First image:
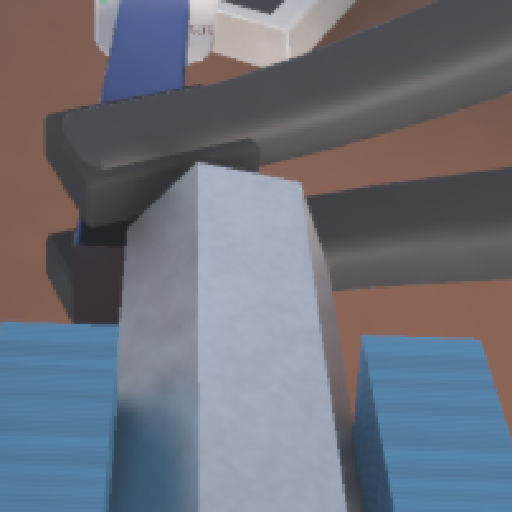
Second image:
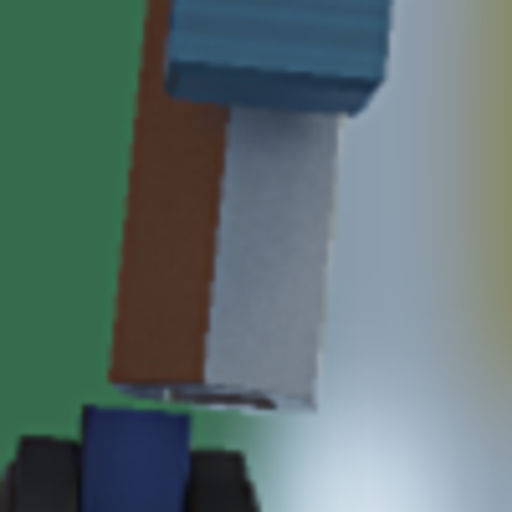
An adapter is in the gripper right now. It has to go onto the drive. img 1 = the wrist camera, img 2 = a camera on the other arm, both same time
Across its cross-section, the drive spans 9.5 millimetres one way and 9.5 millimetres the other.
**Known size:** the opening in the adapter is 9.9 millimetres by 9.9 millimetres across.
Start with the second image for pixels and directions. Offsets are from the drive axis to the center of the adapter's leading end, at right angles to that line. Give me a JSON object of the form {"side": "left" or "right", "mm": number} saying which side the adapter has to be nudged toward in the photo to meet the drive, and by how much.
{"side": "left", "mm": 6.6}
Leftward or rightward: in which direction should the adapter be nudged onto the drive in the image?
Leftward
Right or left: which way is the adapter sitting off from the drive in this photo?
right
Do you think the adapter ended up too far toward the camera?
Yes
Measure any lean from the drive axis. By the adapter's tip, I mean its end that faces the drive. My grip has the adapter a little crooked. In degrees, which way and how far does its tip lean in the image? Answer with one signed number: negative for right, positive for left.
1.8°
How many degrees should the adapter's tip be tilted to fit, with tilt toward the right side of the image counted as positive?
1.8°
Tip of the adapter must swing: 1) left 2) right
2
